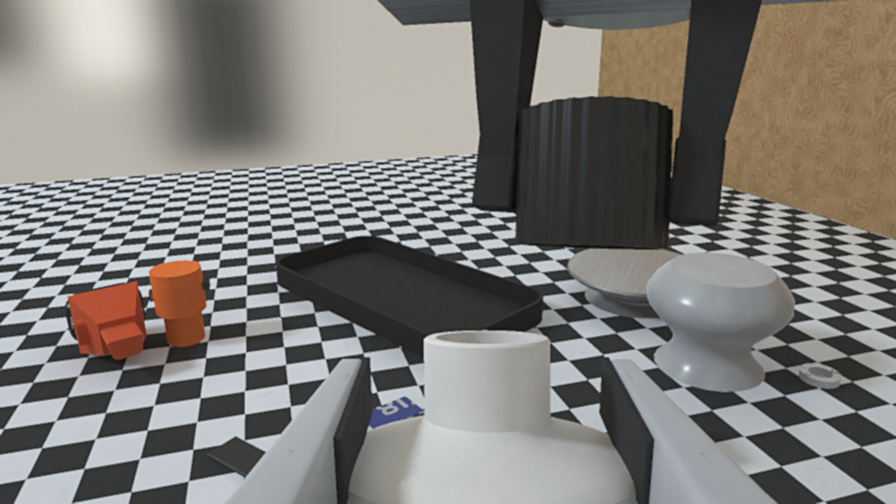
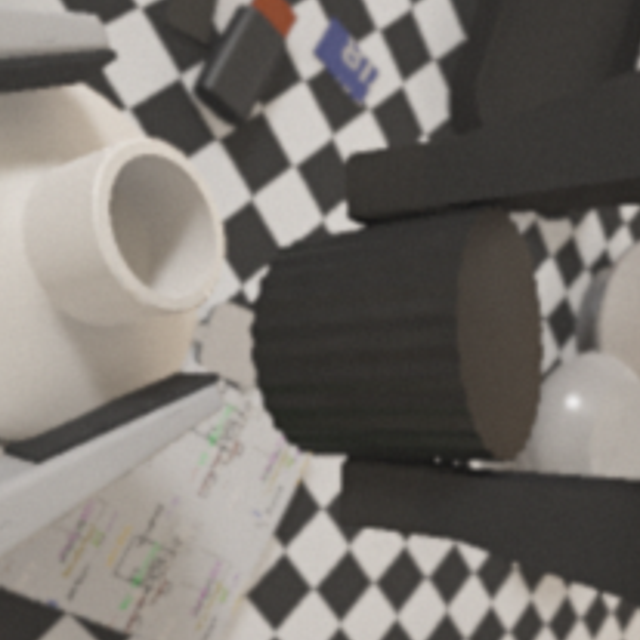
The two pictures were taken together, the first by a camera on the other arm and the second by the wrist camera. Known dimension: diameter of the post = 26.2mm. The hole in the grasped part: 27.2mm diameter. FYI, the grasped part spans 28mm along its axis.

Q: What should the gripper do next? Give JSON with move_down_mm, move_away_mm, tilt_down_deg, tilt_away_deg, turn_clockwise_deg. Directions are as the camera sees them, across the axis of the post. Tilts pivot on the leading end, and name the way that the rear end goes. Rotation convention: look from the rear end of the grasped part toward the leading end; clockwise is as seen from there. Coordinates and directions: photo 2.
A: {"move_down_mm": -21.6, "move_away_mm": -5.6, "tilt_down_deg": -2, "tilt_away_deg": 0, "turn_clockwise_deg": 0}
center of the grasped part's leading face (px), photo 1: (589, 246)
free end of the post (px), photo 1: (486, 337)
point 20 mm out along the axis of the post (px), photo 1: (486, 241)
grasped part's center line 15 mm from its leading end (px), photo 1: (592, 176)
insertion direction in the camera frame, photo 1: [0.00, 1.00, -0.02]
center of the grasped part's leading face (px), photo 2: (318, 347)
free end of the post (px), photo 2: (167, 226)
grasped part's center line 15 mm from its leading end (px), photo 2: (411, 341)
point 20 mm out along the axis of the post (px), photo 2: (272, 197)
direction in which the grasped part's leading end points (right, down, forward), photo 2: [-0.84, 0.03, 0.55]
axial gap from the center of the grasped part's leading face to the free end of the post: 18.9 mm
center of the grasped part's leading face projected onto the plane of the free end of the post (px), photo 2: (221, 359)
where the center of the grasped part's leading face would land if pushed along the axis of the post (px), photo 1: (590, 335)
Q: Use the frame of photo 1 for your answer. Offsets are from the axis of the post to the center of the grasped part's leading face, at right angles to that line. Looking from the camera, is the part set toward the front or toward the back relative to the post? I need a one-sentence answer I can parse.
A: It is set toward the back.
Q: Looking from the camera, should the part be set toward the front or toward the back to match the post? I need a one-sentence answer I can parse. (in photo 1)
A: It should be set toward the front.
